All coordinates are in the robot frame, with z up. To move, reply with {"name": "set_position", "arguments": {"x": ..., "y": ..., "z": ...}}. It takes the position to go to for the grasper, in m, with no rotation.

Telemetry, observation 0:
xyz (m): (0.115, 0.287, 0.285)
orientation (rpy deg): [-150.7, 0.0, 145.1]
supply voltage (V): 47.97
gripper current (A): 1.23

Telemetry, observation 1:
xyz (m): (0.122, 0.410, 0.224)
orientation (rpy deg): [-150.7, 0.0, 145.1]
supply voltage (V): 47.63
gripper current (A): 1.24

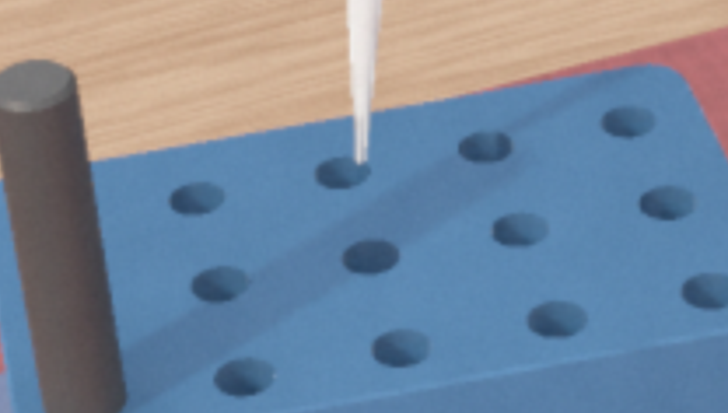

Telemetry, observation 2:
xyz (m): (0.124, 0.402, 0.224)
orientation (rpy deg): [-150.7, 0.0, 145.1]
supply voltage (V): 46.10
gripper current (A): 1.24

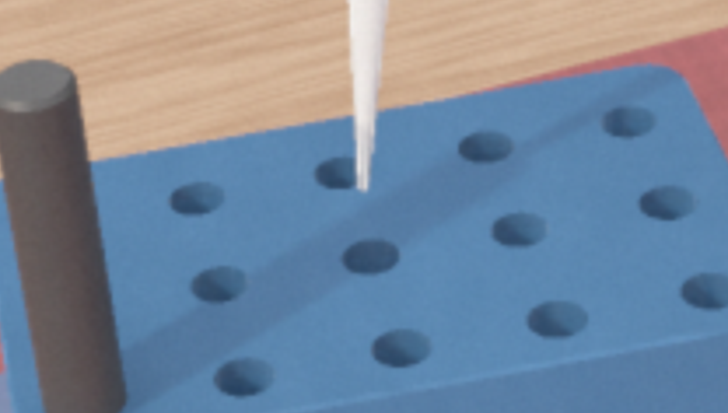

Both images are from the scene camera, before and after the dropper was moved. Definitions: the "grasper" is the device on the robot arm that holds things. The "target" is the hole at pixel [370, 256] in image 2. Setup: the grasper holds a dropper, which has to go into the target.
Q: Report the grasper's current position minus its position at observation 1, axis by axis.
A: (0.002, -0.008, 0.000)
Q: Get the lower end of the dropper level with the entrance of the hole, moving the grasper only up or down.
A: {"name": "set_position", "arguments": {"x": 0.124, "y": 0.402, "z": 0.214}}
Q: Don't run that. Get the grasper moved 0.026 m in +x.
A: {"name": "set_position", "arguments": {"x": 0.150, "y": 0.402, "z": 0.224}}
